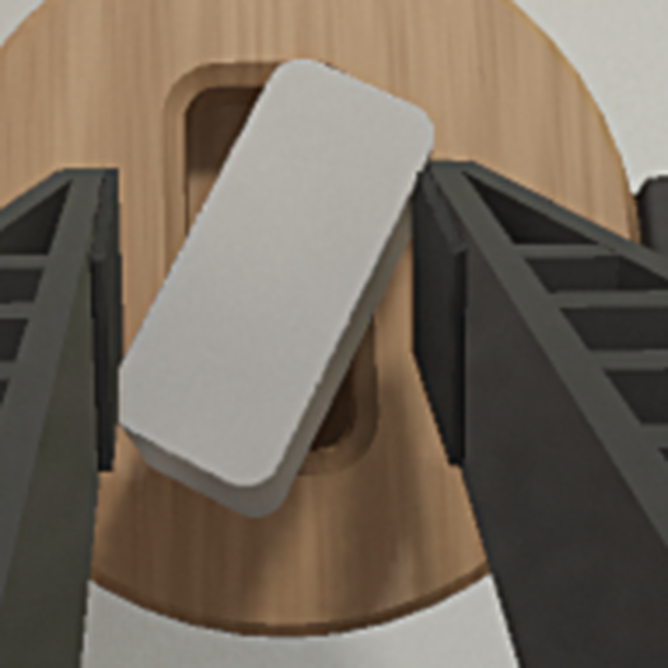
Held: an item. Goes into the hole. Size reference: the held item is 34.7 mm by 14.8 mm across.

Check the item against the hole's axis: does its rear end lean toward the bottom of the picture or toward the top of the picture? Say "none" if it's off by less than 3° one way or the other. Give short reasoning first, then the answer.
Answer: Leading end at (280, 323)
20 mm back along its center line: (275, 273)
If it were straight, that would be at (284, 309)
The difference has a component of 36.6 px toward the top of the picture
At about 12.1 px/mm, that's 36.6 / 12.1 = 3.0 mm
Its rear end leans asin(3.0 / 20) = 9° that way, so its leading end points toward the bottom of the picture
Answer: up
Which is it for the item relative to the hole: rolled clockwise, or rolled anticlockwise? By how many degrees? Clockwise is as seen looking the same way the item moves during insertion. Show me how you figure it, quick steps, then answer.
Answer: Across its leading end, its midline runs from (211, 289) to (351, 358)
Matched to the hole, that would run from (202, 325) to (359, 321)
So it's rolled about 28° clockwise
Answer: clockwise, 28°
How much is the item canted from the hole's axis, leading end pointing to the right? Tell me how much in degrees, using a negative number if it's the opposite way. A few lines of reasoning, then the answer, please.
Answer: Leading end at (280, 323)
20 mm back along its center line: (275, 273)
If it were straight, that would be at (284, 309)
The difference has a component of 8.4 px to the left
At about 12.04 px/mm, that's 8.4 / 12.04 = 0.7 mm
Its rear end leans asin(0.7 / 20) = 2° that way, so its leading end points to the right
Answer: +2
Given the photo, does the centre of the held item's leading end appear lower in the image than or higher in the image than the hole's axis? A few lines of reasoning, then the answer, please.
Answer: Leading end at (280, 323), hole at (268, 262)
Gap along the axis ≈ 2.7 mm
Pushed straight in, it lands at (280, 324)
Its miss has a component of 62.4 px toward the bottom of the picture
Scale that way ≈ 10.43 px/mm
Offset = 62.4 / 10.43 = 6.0 mm
Answer: lower
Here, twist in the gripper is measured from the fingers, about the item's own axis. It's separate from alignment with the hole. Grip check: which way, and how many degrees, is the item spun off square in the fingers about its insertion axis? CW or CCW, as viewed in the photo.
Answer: CW 28°
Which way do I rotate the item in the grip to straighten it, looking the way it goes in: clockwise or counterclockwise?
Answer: counterclockwise
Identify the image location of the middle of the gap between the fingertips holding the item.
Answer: (265, 258)
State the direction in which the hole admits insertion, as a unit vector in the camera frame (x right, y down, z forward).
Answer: [0.06, 0.22, 0.97]
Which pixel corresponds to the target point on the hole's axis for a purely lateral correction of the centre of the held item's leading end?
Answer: (268, 259)
